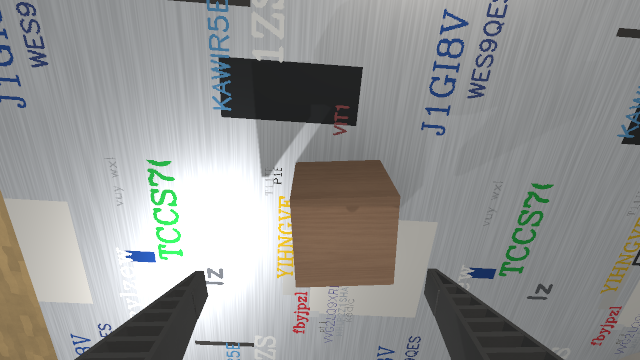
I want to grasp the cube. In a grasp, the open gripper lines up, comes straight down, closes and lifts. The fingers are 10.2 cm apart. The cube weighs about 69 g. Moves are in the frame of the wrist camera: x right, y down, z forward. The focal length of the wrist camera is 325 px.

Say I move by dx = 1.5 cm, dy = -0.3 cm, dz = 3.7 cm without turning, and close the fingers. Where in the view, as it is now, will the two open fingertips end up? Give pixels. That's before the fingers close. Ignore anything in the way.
(254, 257) and (431, 256)

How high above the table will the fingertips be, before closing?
2.1 cm

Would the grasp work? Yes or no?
Yes
